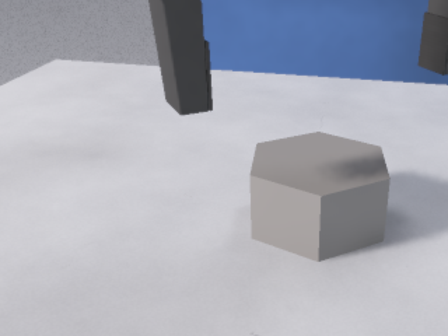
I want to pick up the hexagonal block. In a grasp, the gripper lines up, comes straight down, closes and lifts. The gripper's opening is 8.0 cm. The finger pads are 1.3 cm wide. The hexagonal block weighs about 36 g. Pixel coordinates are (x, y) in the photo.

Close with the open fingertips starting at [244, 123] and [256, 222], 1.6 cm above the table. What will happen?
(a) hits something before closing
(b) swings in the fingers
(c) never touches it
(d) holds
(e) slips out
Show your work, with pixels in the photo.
Way in: clear.
The fingers overlap it by 0.7 cm from their tips.
They meet a corner or a slope.
That's too steep for friction to hold.
Answer: e
